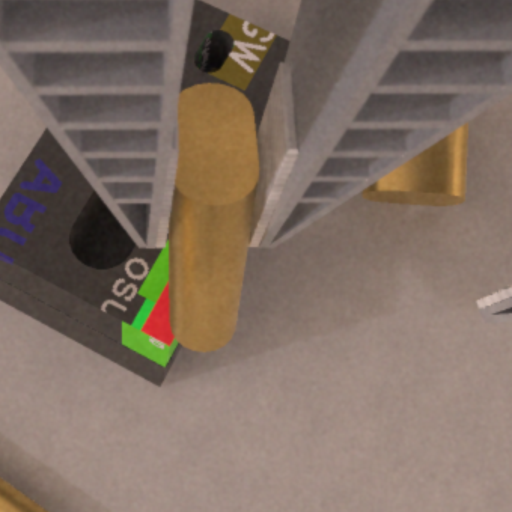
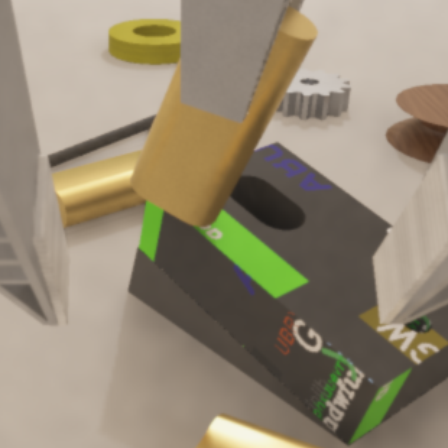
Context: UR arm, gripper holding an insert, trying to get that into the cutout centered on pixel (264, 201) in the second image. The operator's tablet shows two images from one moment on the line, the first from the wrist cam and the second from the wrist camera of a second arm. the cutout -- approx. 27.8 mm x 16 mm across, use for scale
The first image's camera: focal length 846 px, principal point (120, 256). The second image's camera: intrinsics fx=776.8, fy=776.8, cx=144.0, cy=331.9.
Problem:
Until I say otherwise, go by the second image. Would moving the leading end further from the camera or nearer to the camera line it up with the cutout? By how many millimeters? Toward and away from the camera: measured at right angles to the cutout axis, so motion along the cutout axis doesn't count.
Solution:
Further, 15.9 mm
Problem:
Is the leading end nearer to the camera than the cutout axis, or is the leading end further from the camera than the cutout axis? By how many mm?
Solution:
Nearer, 15.9 mm
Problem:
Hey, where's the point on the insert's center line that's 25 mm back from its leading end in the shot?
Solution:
(209, 123)
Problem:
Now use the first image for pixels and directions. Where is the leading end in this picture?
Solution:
(201, 298)
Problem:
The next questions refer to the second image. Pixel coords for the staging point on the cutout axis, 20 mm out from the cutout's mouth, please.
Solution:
(282, 143)
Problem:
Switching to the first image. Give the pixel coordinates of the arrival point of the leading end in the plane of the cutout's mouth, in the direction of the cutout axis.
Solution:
(199, 305)
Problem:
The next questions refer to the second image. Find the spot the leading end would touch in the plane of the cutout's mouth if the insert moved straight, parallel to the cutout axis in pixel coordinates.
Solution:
(171, 212)
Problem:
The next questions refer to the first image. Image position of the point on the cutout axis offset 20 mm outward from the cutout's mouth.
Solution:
(113, 184)
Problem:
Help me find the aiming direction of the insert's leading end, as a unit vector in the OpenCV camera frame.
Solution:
[0.05, 0.52, 0.85]
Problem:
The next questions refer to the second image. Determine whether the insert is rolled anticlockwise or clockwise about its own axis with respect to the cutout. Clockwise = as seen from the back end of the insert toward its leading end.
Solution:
Anticlockwise
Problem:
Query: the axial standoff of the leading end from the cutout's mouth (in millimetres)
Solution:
5.2 mm
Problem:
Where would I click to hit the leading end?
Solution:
(174, 197)
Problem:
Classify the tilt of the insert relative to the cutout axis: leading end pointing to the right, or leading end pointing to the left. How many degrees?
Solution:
Left, 12°
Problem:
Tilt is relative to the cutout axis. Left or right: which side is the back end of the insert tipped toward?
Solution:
Right
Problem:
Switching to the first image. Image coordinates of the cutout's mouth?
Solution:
(114, 218)
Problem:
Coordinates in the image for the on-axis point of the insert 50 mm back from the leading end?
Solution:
(211, 166)
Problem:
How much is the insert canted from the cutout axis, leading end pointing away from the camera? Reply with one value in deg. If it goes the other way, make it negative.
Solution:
-11
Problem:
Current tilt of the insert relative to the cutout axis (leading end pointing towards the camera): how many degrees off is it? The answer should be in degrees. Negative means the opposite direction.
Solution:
+11
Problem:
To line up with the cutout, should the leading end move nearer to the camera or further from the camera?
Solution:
Further
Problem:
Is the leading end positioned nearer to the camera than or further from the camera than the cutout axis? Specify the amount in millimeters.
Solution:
Nearer, 19.5 mm
